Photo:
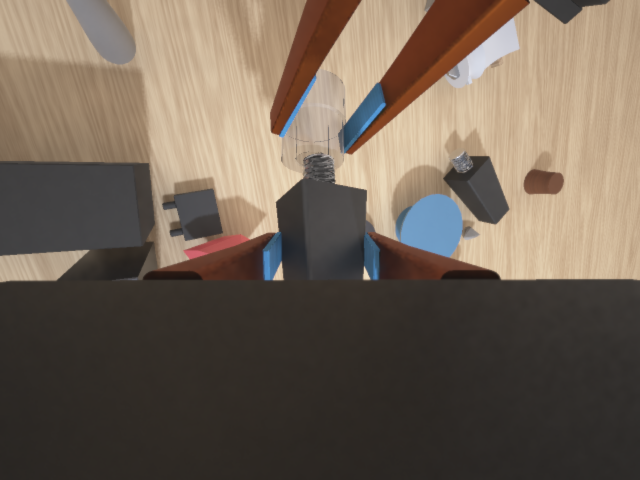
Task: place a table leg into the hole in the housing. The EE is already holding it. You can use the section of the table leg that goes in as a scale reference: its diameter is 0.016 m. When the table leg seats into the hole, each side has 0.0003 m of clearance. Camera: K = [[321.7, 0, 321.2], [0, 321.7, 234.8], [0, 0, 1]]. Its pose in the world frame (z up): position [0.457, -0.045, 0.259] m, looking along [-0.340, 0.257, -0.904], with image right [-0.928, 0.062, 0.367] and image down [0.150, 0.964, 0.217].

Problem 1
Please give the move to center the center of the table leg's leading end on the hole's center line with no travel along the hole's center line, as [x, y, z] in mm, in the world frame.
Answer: [1.6, 1.9, -4.7]
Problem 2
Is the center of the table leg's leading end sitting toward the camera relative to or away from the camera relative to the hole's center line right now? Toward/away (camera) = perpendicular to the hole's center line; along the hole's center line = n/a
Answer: toward
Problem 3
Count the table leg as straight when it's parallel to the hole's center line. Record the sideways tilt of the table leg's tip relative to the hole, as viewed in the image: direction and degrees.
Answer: Left, 2°
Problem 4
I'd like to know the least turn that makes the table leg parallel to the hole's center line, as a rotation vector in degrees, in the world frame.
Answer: [0, 1, -1]
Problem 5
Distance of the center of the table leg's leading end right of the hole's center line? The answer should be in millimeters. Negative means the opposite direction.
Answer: 3
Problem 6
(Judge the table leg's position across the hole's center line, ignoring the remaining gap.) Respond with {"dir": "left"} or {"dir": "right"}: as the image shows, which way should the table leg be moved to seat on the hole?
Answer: {"dir": "left"}
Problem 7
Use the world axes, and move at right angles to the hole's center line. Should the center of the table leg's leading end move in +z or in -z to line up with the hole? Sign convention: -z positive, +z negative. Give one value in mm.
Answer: 5
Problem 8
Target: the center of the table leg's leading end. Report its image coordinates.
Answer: x=318, y=160
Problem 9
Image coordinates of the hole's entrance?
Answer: x=312, y=160
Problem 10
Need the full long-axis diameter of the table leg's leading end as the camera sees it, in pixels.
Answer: 30
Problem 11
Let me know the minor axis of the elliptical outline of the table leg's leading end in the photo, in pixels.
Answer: 14
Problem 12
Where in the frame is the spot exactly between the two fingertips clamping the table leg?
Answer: x=321, y=245
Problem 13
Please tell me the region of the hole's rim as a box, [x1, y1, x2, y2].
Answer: [295, 152, 328, 168]
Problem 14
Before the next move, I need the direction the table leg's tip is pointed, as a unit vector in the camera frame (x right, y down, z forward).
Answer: [-0.03, -0.97, 0.24]
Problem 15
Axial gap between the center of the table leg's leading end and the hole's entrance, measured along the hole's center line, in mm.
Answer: 2 mm
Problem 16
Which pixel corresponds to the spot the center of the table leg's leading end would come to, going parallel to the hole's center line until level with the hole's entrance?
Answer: x=318, y=156
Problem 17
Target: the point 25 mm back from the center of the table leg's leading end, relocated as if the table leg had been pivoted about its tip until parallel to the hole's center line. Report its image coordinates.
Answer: x=318, y=209
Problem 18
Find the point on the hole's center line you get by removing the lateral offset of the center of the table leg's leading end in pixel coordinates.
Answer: x=312, y=164
